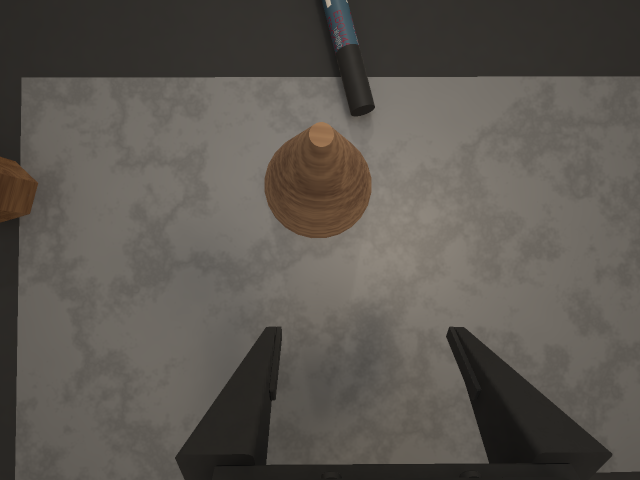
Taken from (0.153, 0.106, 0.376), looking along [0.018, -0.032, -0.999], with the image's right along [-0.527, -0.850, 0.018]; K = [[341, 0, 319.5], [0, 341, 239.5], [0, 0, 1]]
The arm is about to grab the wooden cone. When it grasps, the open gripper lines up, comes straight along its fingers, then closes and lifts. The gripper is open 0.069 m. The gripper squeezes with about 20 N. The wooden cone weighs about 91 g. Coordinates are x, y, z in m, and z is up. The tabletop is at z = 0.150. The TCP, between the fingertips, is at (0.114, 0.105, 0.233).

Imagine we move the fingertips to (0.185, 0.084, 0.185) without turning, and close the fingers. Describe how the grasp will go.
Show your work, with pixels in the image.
Open fingertips: (256, 182) and (378, 183)
Their height above the table: 0.035 m
Way in: clear.
The fingers overlap it by 0.025 m from their tips.
Width at the pads: 0.047 m
Once gripped, the pads press on it about 25° from head-on.
Weight: about 91 g
Center of mass: (318, 175)
The pads can hold that.
Answer: It's held firmly, and lifts cleanly.

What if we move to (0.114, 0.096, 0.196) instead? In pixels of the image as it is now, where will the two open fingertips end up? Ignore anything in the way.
(304, 304) and (434, 304)

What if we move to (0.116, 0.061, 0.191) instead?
(356, 265) and (482, 266)

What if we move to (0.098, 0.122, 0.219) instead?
(270, 373) and (421, 373)

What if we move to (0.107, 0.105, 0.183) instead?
(296, 320) and (419, 320)
